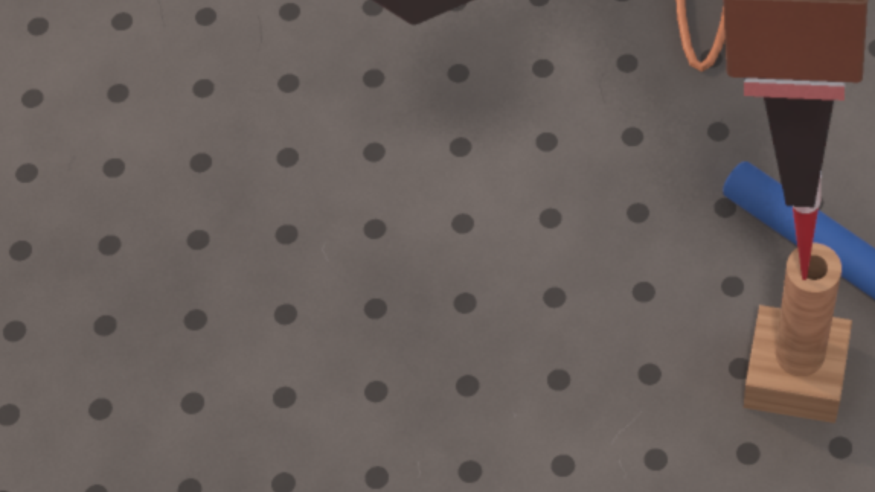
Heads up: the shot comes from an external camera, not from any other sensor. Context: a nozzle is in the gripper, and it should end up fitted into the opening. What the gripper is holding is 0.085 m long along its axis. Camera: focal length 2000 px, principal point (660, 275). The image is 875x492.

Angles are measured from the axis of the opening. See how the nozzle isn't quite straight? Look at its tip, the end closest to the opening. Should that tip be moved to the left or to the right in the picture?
Left

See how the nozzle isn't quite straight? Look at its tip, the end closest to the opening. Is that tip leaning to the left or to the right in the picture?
Right

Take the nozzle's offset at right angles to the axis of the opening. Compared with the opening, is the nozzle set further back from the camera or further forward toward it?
Further forward

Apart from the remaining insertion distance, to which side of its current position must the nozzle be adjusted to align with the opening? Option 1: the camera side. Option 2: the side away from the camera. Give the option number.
2

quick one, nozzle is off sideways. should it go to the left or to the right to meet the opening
to the right
